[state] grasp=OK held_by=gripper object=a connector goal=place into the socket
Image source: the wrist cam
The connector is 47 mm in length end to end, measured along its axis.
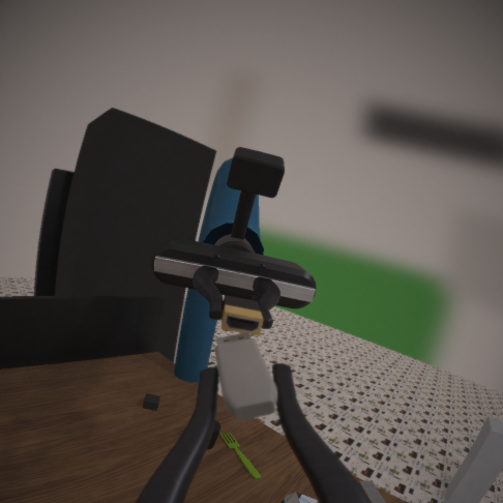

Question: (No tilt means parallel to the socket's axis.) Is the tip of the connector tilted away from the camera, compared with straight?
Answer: No
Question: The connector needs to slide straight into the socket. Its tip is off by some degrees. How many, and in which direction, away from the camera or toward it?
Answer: 2 degrees, toward the camera.
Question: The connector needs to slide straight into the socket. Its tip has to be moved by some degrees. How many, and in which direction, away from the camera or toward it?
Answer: 2 degrees, away from the camera.
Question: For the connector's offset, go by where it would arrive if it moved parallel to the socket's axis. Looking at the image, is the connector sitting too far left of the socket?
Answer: Yes
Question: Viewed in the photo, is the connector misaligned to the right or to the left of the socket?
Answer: Left
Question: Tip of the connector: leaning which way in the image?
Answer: Left
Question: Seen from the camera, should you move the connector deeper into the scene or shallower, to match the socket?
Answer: Shallower
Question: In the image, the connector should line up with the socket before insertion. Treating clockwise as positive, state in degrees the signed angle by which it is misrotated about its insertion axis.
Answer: -20°
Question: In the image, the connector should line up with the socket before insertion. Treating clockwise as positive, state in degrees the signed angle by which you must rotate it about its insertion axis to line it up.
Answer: +20°
